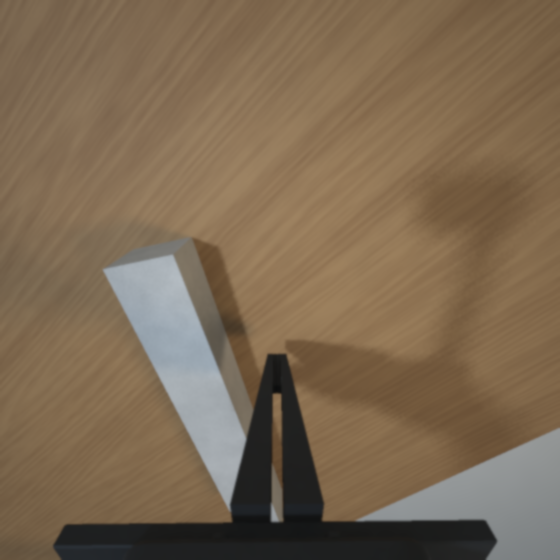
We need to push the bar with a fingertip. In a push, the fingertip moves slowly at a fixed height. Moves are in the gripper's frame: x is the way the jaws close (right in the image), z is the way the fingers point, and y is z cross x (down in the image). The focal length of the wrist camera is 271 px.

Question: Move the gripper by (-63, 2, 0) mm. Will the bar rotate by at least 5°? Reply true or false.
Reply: true

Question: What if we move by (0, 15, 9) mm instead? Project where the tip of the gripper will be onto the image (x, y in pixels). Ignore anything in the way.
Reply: (277, 366)

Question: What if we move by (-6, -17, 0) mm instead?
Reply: (266, 335)

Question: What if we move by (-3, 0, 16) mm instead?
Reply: (273, 341)
